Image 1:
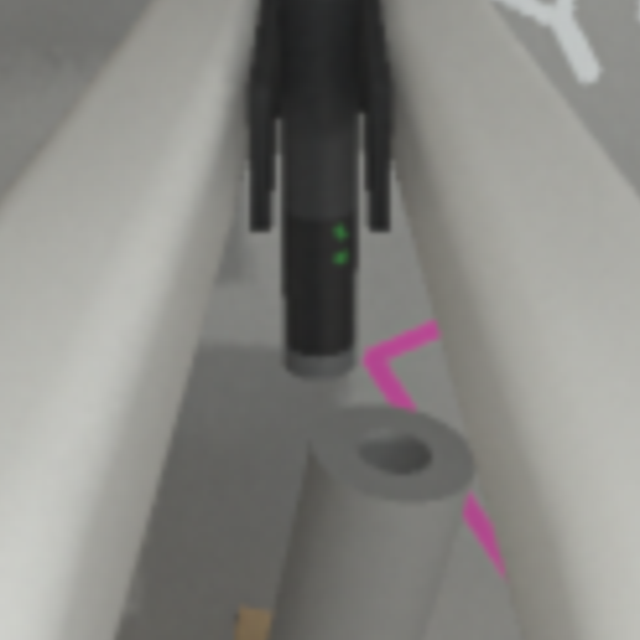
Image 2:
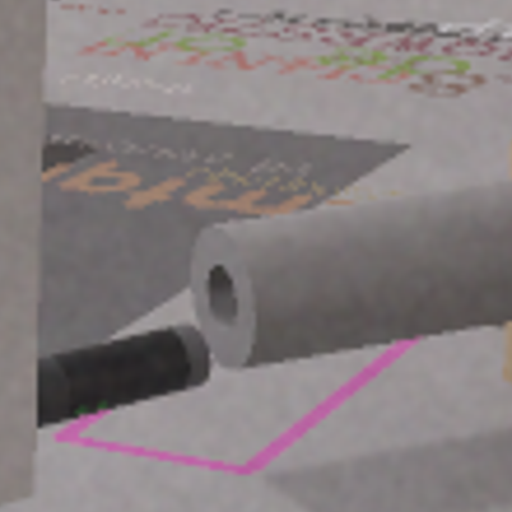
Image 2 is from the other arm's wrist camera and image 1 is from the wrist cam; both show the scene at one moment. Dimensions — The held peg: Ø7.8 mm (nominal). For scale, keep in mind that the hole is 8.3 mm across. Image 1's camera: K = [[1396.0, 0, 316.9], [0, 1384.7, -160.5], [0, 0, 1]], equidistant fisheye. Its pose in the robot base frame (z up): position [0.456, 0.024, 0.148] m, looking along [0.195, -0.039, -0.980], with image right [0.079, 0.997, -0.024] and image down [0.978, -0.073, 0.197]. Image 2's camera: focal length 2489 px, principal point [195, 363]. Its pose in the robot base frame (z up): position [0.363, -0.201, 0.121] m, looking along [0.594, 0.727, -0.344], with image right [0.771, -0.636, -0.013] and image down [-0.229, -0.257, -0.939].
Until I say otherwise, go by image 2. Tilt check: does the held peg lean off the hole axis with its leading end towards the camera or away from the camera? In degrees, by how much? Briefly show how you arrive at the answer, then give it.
If it were straight, the held peg would be seen about 67° from end-on
It's seen about 58° from end-on
Its rear end leans 67 - 58 = 9° towards the camera, so its leading end points away from the camera
So: 9° away

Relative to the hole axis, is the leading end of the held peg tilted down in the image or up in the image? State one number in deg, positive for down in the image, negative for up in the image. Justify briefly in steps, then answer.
Leading end at [191, 354]
20 mm back along its center line: [48, 390]
If it were straight, that would be at [35, 381]
The difference has a component of 10.4 px down in the image
At about 8.69 px/mm, that's 10.4 / 8.69 = 1.2 mm
Its rear end leans asin(1.2 / 20) = 3° that way, so its leading end points up in the image
So: -3

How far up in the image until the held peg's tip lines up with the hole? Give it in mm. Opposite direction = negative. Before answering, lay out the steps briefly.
Leading end at [191, 354], hole at [222, 298]
Gap along the axis ≈ 8.8 mm
Pushed straight in, it lands at [257, 343]
Its miss has a component of 50.7 px down in the image
Scale that way ≈ 8.22 px/mm
Offset = 50.7 / 8.22 = 6.2 mm
So: 6.2

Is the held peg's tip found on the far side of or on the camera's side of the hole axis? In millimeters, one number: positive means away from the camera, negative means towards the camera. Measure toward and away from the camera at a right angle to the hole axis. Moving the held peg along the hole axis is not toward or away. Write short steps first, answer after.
Image 2: leading end at [191, 354], hole at [222, 298]
Image 1: leading end at [319, 360], hole at [394, 451]
Let g be the gap along the axis, d the offset away from image 2's camera, and s the offset downward in image 2
s ≈ 6.2 mm
In image 2 it looks 4.6 mm out along the axis: 0.91 g + 0.41 d = 4.6
In image 1 it looks -10.1 mm across the axis (right is positive): 0.86 d - 0.51 s = -10.1
Solving: g = 8.7 mm, d = -8.1 mm
So: -8.1
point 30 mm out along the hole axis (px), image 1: [451, 216]
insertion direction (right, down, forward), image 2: [0.90, -0.16, 0.40]
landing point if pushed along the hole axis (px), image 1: [306, 424]
